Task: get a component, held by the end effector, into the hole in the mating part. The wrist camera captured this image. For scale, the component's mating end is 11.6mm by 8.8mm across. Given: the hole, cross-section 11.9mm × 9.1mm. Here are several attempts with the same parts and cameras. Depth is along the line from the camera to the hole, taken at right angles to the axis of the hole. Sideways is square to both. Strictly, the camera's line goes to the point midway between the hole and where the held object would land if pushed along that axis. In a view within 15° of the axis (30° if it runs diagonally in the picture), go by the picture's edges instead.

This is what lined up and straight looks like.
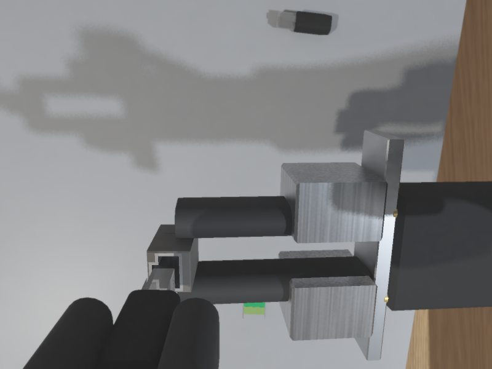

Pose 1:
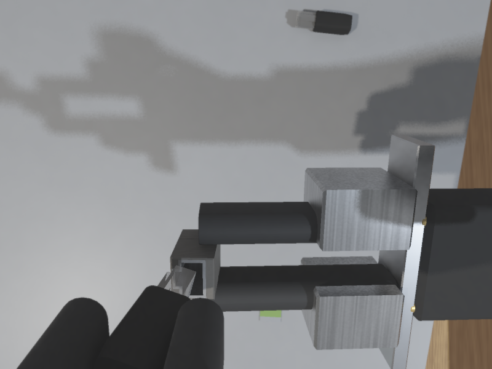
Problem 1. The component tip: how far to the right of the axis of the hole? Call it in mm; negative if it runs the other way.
-3
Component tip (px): [182, 283]
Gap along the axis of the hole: 7 mm
